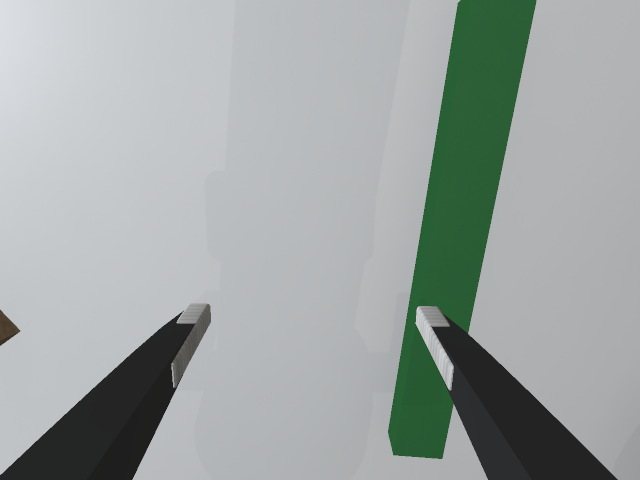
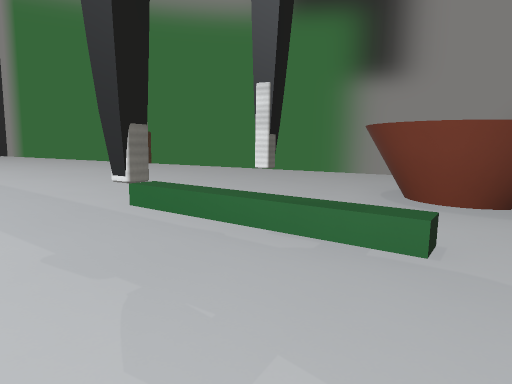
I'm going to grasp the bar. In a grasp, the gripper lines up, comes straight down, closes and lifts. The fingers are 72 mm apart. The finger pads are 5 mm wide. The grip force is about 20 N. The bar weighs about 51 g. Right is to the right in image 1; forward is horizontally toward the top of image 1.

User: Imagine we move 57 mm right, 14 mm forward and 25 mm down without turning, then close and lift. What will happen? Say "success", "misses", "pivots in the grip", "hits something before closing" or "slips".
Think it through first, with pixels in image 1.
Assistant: Open fingertips: (366, 253) and (545, 256)
Their height above the table: 6 mm
Way in: clear.
The fingers overlap it by 9 mm from their tips.
Width at the pads: 21 mm
Once gripped, the pads press on it head-on.
Weight: about 51 g
Center of mass: (449, 253), 1 mm horizontally from the middle of where it's gripped
The pads can hold that.
Answer: success

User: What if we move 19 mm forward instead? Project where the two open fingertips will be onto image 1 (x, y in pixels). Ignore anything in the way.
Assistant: (207, 262) and (419, 265)

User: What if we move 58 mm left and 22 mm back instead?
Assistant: (54, 370) and (253, 372)

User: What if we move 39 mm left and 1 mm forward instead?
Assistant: (99, 310) and (305, 313)

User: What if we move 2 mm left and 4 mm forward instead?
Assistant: (204, 303) and (410, 305)

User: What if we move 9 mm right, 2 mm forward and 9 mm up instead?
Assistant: (231, 319) and (448, 321)

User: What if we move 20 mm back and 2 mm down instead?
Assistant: (215, 360) and (411, 362)
